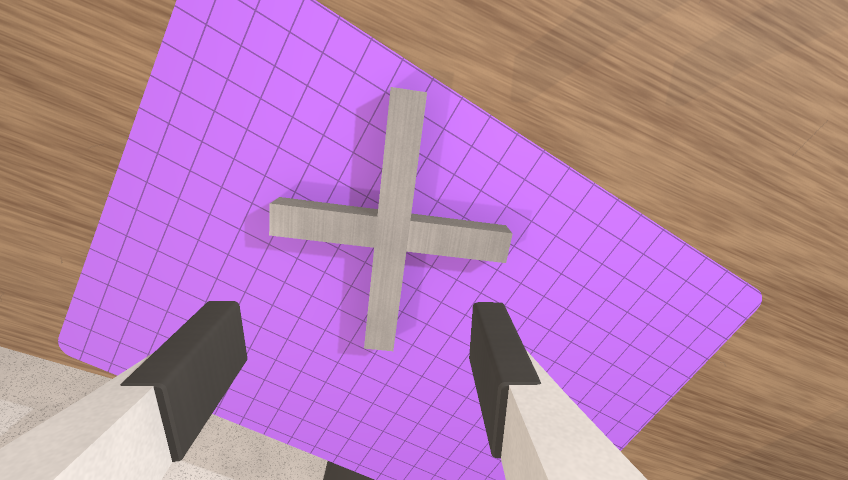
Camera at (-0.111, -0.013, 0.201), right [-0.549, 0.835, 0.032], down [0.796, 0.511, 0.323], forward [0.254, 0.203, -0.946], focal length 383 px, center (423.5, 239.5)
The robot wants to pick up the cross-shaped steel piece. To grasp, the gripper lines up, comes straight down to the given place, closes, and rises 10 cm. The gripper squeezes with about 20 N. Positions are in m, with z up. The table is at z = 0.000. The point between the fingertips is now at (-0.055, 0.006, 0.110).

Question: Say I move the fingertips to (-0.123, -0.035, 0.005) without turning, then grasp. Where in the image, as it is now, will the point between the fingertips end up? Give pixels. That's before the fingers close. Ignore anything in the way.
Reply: (385, 60)

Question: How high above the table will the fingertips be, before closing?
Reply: 0.005 m

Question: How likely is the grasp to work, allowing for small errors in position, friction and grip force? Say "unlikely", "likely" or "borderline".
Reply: unlikely
